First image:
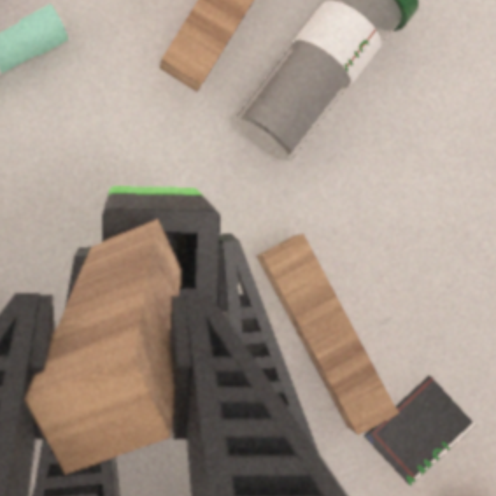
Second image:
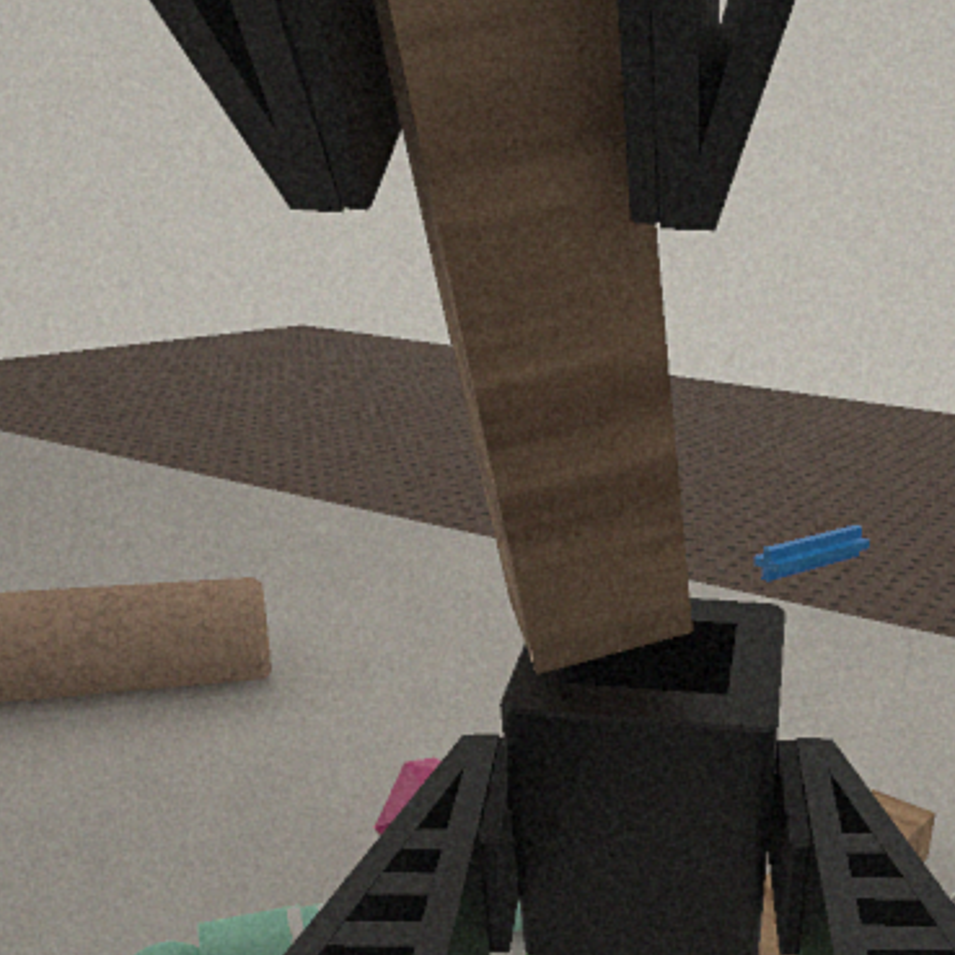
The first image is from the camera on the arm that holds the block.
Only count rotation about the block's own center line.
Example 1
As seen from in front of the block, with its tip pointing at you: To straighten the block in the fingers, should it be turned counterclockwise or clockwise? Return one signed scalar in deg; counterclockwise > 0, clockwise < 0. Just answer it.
24
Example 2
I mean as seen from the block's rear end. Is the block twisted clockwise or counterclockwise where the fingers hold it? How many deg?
24° counterclockwise
